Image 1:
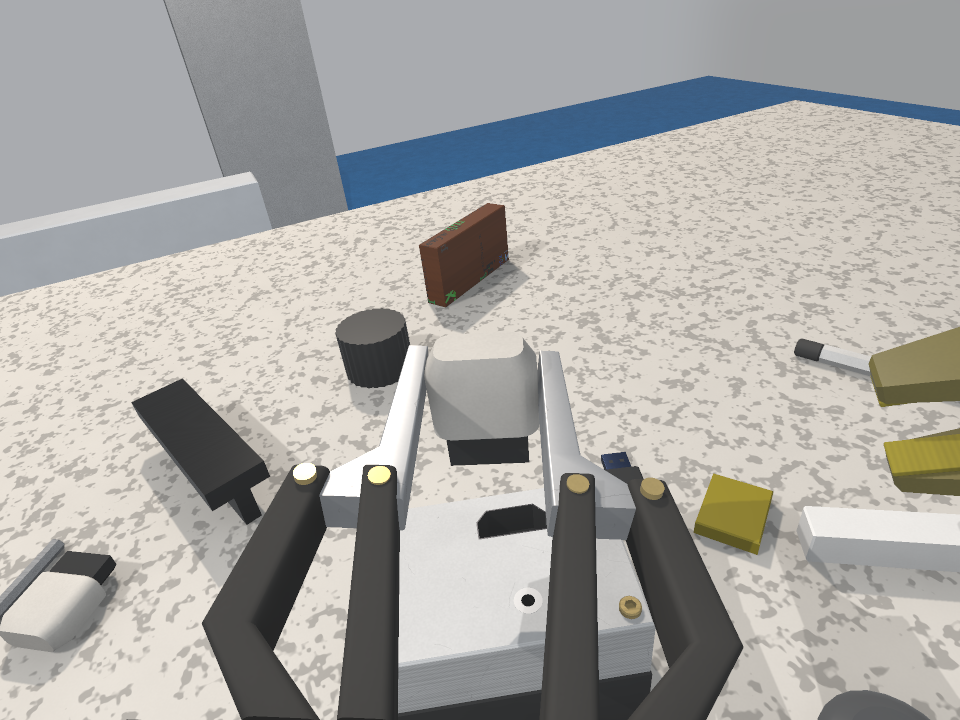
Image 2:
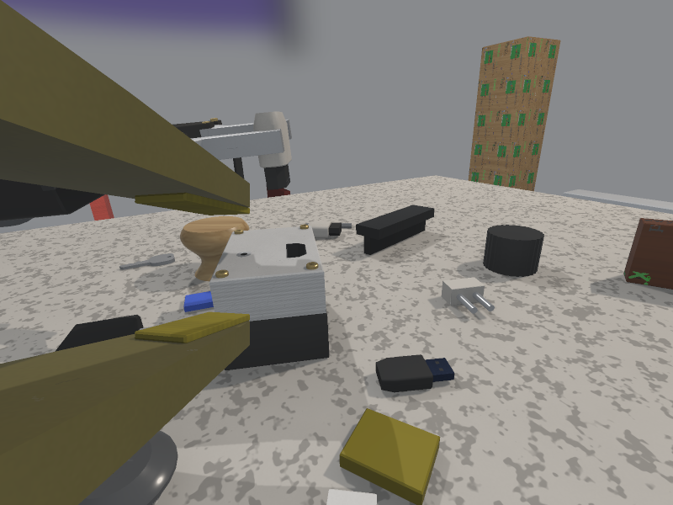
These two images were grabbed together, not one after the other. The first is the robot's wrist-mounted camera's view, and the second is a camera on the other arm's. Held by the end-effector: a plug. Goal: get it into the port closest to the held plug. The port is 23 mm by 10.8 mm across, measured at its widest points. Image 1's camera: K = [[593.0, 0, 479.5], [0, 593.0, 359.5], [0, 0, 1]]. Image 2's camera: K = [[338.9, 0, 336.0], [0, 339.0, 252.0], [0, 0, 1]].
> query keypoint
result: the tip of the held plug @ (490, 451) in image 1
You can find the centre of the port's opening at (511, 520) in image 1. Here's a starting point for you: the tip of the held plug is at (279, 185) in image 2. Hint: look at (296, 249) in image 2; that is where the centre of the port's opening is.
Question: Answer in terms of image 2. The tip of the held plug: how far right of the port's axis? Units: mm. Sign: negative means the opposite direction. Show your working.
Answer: Leading end at (279, 185), port at (296, 249)
Gap along the axis ≈ 37.6 mm
Pushed straight in, it lands at (285, 247)
Its miss has a component of 10.1 px left
Scale that way ≈ 1.68 px/mm
Offset = 10.1 / 1.68 = 6.0 mm
Answer: -6.0

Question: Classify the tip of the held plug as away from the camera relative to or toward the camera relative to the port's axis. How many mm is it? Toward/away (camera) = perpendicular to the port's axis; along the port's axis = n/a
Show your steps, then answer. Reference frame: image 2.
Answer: Image 2: leading end at (279, 185), port at (296, 249)
Image 1: leading end at (490, 451), port at (511, 520)
Let g be the gap along the axis, d the offset away from image 2's camera, and s the offset to the right in image 2
s ≈ -6.0 mm
In image 2 it looks 36.9 mm out along the axis: 0.94 g + 0.35 d + 0.01 s = 36.9
In image 1 it looks -4.3 mm across the axis (right is positive): -1.0 d - 0.09 s = -4.3
Solving: g = 37.5 mm, d = 4.8 mm
Answer: Away, 4.8 mm

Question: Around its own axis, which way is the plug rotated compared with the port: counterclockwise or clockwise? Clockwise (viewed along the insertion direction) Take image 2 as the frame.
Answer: Clockwise

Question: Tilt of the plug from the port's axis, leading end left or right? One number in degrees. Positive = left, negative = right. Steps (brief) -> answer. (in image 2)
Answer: Leading end at (279, 185)
30 mm back along its center line: (271, 129)
If it were straight, that would be at (274, 128)
The difference has a component of 2.9 px left
At about 1.9 px/mm, that's 2.9 / 1.9 = 1.5 mm
Its tail end leans asin(1.5 / 30) = 3° that way, so its leading end points right
Answer: -3

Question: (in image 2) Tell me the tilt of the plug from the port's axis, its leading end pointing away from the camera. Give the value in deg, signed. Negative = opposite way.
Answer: 0
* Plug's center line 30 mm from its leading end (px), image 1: (481, 370)
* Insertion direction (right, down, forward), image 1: [0.10, 0.82, 0.56]
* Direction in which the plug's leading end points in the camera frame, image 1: [0.09, 0.79, 0.60]
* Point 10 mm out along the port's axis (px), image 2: (294, 233)
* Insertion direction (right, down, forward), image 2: [0.03, 0.93, 0.36]
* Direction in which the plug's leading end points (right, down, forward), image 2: [0.08, 0.93, 0.37]
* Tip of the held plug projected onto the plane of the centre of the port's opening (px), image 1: (500, 536)
